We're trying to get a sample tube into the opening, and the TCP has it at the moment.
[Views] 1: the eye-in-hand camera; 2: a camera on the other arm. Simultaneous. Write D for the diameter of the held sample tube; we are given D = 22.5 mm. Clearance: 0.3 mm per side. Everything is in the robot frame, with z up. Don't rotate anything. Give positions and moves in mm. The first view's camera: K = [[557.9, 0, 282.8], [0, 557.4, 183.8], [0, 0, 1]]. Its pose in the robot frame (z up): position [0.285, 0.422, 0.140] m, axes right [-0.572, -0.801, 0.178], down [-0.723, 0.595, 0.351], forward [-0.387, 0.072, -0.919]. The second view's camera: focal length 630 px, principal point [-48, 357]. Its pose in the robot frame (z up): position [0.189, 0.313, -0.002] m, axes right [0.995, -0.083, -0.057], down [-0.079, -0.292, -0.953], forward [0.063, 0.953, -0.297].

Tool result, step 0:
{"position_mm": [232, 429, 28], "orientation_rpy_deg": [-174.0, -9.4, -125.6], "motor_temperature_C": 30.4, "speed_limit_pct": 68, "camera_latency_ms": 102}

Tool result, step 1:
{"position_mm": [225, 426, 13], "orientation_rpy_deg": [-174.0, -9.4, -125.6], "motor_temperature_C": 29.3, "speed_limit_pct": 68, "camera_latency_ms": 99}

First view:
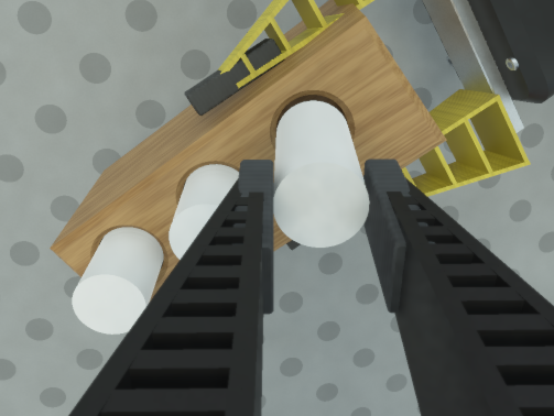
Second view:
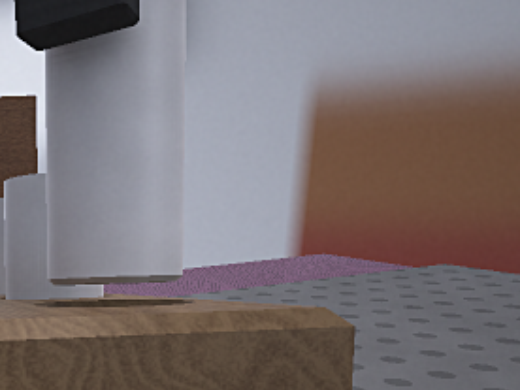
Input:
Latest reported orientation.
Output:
[-174.0, -9.4, -125.6]
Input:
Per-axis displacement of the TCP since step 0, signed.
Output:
[-7, -3, -15]
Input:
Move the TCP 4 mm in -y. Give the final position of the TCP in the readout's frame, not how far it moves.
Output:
[225, 422, 13]
